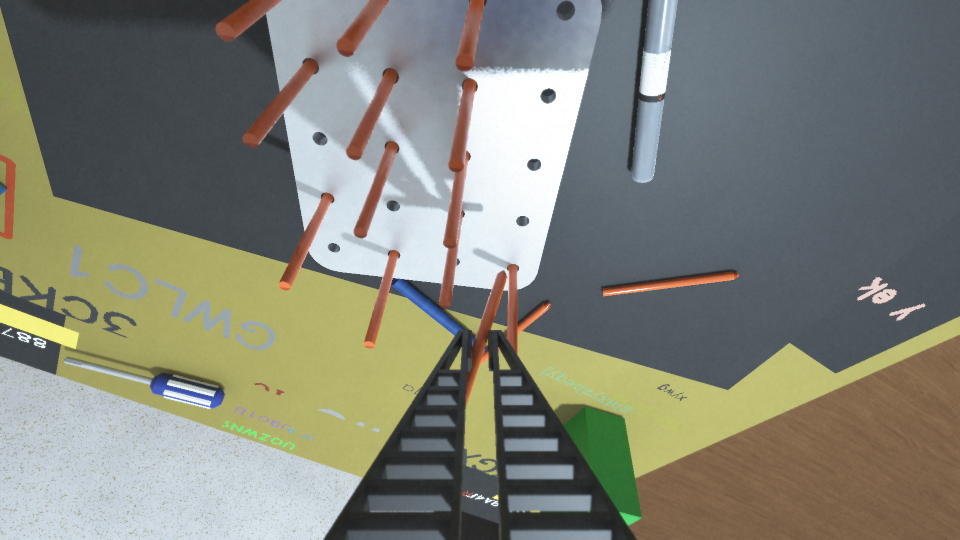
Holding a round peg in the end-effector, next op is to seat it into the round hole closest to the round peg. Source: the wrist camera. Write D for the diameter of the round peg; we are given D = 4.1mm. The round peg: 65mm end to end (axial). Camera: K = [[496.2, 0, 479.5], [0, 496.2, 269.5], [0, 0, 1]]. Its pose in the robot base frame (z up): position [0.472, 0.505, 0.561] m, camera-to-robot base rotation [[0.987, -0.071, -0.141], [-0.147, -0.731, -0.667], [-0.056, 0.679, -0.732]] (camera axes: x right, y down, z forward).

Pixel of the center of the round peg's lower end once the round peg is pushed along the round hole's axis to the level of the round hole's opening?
(505, 221)
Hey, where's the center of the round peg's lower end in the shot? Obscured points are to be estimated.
(503, 271)
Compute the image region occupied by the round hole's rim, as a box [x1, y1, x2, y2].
[516, 215, 529, 226]
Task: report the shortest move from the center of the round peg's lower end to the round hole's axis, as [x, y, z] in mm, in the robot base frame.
[7.2, -0.7, 0.0]
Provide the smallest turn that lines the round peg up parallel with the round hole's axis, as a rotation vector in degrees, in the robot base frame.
[-8, 14, 0]
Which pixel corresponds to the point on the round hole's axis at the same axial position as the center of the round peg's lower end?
(523, 271)
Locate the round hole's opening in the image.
(522, 221)
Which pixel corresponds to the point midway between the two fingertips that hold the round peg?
(480, 336)
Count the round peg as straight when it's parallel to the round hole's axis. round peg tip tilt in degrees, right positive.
13.4
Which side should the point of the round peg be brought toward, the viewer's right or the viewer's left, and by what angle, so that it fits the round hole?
The viewer's left, 13.4°
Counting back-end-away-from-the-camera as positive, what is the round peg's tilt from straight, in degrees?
9.2 degrees
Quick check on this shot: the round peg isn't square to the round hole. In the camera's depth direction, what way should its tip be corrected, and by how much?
Away from the camera, 9.2°
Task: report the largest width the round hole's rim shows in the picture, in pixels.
13 px
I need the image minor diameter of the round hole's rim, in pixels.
11 px
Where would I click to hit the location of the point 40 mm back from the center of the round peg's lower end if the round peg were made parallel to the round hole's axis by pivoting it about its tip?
(500, 359)
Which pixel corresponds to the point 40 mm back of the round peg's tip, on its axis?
(472, 366)
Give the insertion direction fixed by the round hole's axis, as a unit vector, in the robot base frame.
[0.00, 0.00, -1.00]
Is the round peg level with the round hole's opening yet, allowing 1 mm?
no
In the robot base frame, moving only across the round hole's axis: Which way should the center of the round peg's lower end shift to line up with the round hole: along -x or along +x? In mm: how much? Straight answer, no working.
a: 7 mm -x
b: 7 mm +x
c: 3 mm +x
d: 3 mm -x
b
